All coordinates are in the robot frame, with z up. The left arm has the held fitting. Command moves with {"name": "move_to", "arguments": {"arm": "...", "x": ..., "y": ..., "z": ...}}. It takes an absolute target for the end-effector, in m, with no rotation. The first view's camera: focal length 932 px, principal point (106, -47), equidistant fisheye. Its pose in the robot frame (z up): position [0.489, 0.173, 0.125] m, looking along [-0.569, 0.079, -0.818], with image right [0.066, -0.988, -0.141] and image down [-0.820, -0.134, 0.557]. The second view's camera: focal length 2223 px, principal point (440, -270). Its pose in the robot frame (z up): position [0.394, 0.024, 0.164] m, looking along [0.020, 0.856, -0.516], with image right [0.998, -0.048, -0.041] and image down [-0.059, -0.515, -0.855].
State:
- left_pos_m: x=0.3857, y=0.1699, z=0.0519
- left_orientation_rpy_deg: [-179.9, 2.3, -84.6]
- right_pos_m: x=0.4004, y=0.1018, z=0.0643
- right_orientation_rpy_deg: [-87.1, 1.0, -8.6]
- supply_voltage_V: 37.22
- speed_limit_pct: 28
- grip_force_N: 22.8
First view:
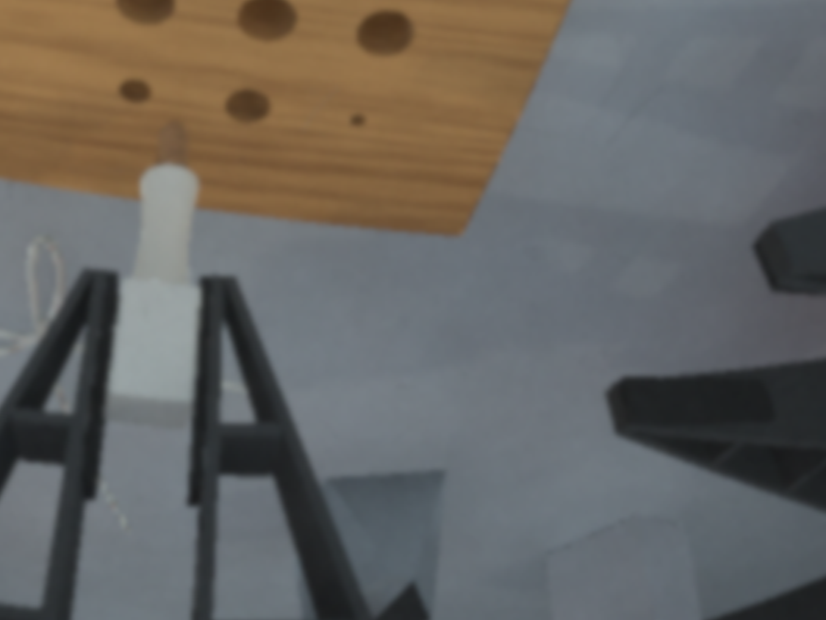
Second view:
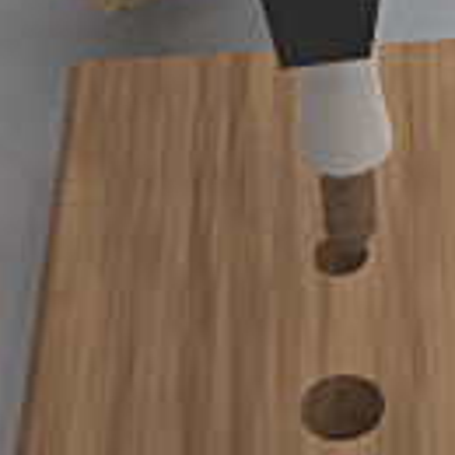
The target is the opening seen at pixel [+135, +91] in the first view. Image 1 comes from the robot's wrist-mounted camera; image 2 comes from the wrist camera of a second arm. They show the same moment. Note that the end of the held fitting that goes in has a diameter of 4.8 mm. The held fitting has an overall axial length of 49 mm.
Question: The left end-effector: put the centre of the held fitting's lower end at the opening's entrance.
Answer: {"name": "move_to", "arguments": {"arm": "left", "x": 0.3841, "y": 0.1769, "z": 0.0436}}
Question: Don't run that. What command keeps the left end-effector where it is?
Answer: {"name": "move_to", "arguments": {"arm": "left", "x": 0.3857, "y": 0.1699, "z": 0.0519}}
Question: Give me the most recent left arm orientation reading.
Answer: [-179.9, 2.3, -84.6]
